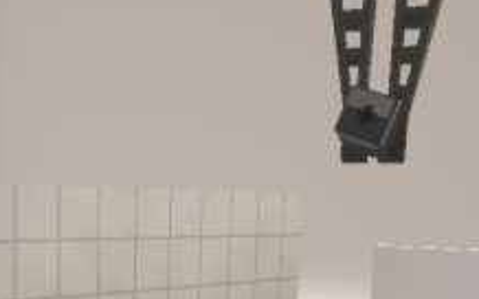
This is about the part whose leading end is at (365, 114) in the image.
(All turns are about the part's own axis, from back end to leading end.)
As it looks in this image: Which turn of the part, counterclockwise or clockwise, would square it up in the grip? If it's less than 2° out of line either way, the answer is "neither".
counterclockwise
